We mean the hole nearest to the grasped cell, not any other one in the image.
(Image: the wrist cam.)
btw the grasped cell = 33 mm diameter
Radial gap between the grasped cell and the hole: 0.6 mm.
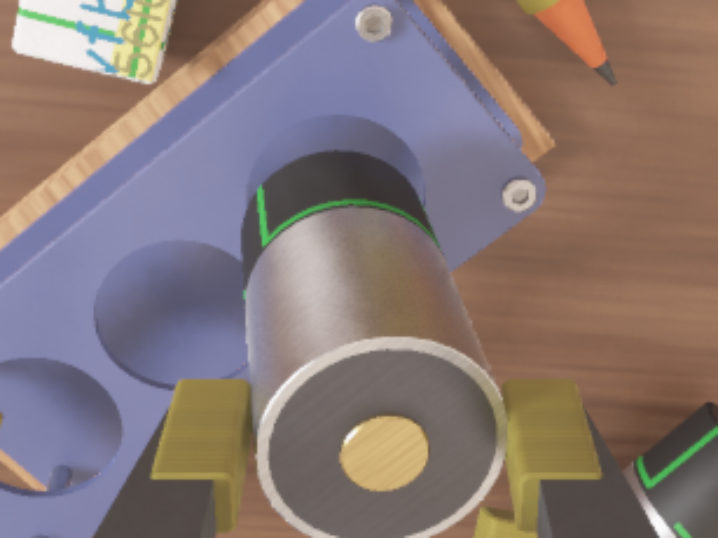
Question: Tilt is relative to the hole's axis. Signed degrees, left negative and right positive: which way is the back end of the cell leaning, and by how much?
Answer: +4°
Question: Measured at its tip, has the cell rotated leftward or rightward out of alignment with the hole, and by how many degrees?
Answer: Leftward, 4°
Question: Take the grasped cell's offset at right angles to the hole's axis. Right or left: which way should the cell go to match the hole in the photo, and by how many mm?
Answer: Right, 0.9 mm
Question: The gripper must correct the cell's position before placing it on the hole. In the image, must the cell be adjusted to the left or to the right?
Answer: To the right
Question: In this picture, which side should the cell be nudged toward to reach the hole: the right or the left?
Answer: It should be nudged toward the right.
